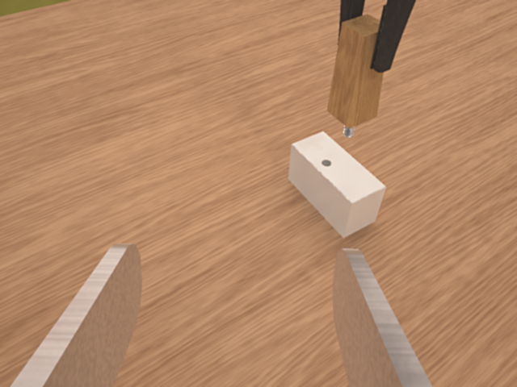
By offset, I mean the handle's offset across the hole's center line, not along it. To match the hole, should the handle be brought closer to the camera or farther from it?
Farther
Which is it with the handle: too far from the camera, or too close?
Too close to the camera, 4 mm.
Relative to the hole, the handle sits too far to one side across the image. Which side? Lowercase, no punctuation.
right
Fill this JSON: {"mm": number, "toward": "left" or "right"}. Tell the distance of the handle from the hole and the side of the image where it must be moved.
{"mm": 10, "toward": "left"}
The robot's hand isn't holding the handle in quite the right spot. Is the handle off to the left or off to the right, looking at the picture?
It's off to the right.
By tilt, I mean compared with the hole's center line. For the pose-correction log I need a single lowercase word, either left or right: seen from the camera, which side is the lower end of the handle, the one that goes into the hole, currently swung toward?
right
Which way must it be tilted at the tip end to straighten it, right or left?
left
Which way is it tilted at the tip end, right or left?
right
